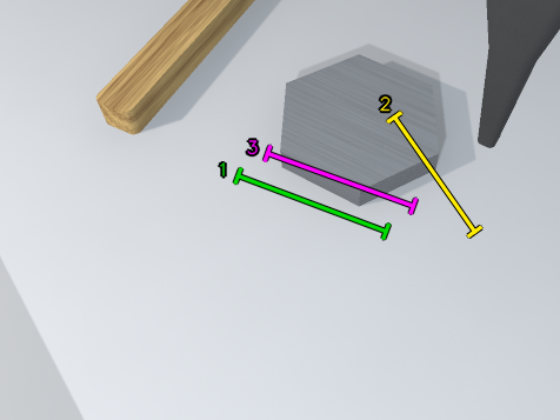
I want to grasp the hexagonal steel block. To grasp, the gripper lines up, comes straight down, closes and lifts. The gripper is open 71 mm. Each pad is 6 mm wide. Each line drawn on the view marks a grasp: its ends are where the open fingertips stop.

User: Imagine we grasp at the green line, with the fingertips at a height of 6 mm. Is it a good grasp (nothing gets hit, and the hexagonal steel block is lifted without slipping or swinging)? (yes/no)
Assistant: no
